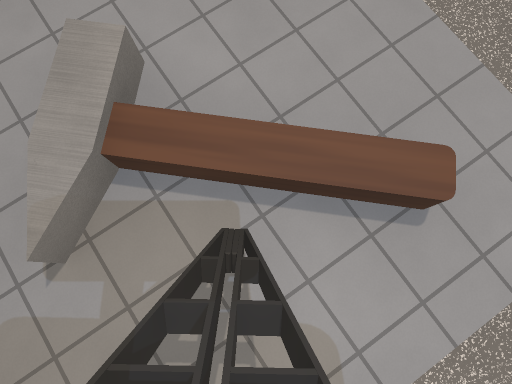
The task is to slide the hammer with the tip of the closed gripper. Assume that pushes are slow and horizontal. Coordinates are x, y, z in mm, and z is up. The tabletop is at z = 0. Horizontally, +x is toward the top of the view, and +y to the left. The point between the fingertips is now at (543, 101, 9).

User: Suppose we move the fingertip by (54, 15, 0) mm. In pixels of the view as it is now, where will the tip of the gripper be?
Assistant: (205, 120)

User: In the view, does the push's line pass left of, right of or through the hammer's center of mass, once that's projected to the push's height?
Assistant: Right of it

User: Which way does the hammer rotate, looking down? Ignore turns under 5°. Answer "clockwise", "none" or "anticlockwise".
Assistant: anticlockwise
